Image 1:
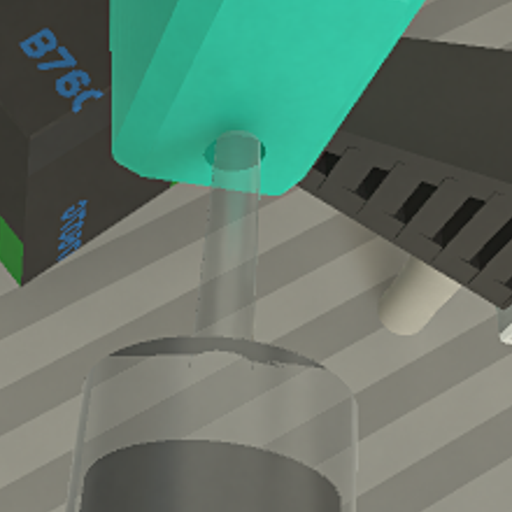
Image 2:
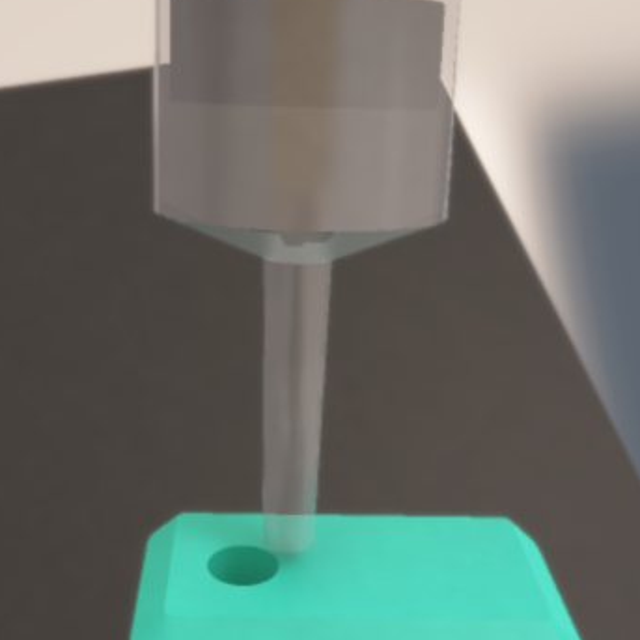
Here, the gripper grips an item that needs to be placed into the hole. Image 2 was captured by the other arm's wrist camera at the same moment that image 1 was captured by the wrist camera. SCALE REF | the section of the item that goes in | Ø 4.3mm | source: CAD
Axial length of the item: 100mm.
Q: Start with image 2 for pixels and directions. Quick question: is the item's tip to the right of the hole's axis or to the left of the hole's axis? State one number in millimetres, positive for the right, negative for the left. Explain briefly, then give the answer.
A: Leading end at (287, 541), hole at (243, 565)
Gap along the axis ≈ 1.4 mm
Pushed straight in, it lands at (287, 558)
Its miss has a component of 44.0 px to the right
Scale that way ≈ 14.69 px/mm
Offset = 44.0 / 14.69 = 3.0 mm
Answer: +3.0
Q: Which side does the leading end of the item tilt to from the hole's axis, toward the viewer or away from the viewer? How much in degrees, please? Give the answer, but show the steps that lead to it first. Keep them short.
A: If it were straight, the item would be seen about 58° from end-on
It's seen about 65° from end-on
Its tail end leans 65 - 58 = 7° away from the viewer, so its leading end points toward the viewer
Answer: 7° toward
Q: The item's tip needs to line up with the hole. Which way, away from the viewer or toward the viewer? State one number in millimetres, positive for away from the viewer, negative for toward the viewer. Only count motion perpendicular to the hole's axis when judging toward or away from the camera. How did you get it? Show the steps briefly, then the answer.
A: Image 2: leading end at (287, 541), hole at (243, 565)
Image 1: leading end at (238, 144), hole at (234, 153)
Let g be the gap along the axis, d the offset away from image 2's camera, and s the offset to the right in image 2
s ≈ 3.0 mm
In image 2 it looks 1.6 mm out along the axis: 0.84 g + 0.55 d - 0.01 s = 1.6
In image 1 it looks 0.3 mm across the axis (right is positive): -0.92 d + 0.39 s = 0.3
Solving: g = 1.3 mm, d = 0.9 mm
Answer: -0.9
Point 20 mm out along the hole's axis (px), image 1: (250, 382)
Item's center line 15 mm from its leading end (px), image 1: (225, 310)
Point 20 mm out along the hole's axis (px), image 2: (246, 284)
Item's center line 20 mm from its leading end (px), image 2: (298, 249)
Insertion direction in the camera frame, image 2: [-0.02, 0.94, 0.35]
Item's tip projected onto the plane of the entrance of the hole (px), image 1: (237, 129)
